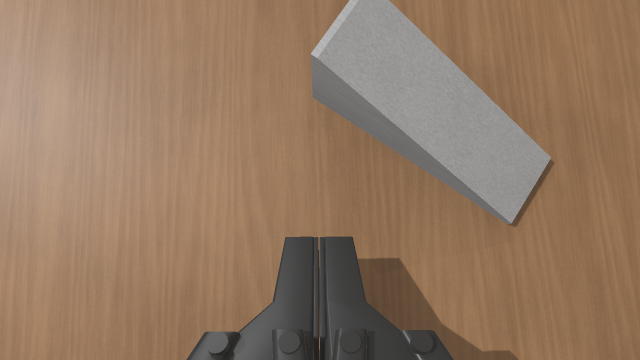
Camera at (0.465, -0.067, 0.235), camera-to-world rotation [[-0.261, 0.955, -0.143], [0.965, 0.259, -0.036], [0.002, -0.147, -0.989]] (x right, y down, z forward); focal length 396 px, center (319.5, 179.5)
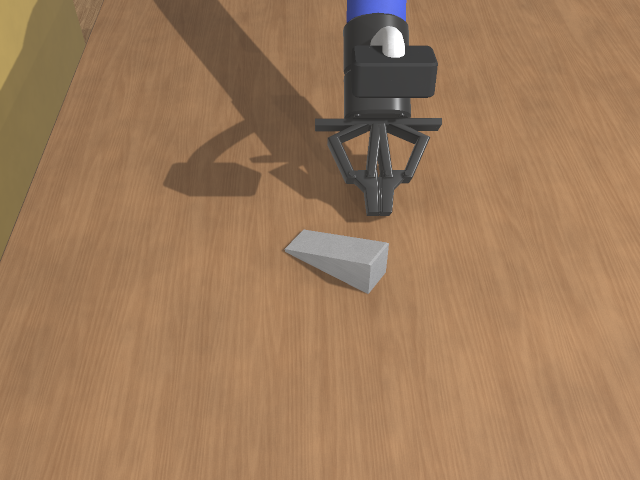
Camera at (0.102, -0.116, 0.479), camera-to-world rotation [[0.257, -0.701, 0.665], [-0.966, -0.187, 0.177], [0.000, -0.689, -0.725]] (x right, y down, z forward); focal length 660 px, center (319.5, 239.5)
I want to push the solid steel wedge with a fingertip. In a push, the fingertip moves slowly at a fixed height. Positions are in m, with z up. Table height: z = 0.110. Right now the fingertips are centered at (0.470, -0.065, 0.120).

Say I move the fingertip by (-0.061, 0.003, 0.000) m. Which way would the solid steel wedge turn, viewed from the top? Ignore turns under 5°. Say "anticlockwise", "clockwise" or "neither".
clockwise
